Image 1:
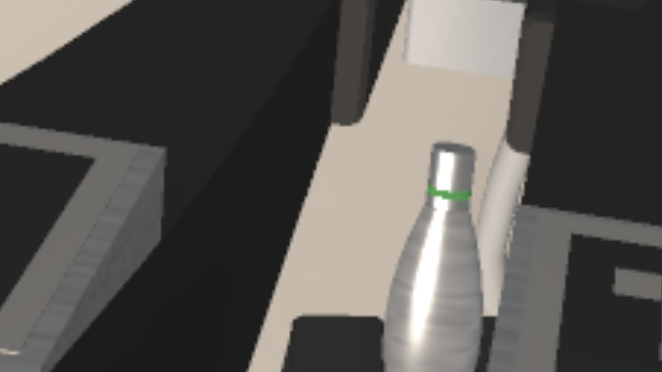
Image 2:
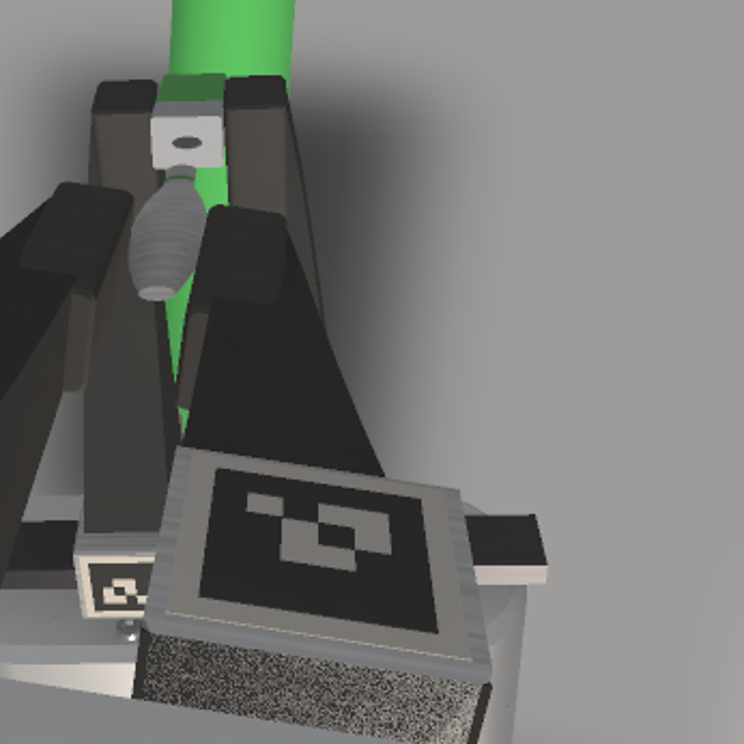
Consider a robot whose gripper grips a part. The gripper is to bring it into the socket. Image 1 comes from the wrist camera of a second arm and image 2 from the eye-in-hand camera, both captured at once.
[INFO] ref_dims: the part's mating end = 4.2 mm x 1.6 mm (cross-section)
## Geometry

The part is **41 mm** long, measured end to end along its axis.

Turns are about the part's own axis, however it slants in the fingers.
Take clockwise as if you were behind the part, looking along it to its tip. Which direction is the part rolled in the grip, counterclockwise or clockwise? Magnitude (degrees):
9.5 degrees counterclockwise

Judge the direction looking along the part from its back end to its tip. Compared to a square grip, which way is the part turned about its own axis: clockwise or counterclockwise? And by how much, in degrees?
9.5 degrees counterclockwise
